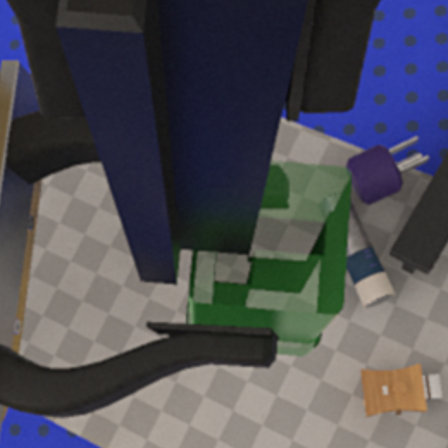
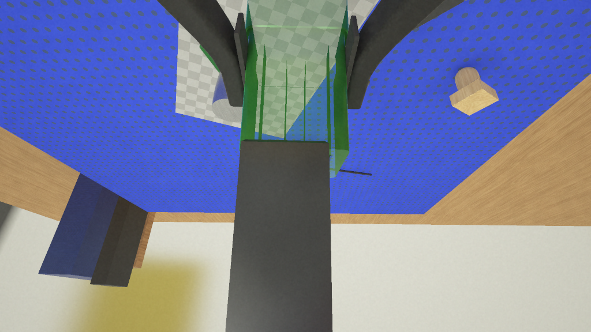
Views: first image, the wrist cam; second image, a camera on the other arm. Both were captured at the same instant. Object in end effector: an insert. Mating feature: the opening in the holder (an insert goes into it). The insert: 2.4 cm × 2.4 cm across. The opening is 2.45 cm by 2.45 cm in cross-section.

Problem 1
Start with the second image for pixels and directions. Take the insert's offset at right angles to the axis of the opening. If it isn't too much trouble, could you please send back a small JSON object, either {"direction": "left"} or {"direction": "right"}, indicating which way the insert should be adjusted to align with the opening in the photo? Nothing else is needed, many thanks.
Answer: {"direction": "right"}
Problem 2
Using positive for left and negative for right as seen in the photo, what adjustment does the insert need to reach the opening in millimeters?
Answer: -3 mm
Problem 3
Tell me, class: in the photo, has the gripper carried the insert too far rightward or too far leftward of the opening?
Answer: It has carried it too far leftward.
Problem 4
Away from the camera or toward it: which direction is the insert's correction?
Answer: Away from the camera.
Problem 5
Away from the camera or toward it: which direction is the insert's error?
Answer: Toward the camera.
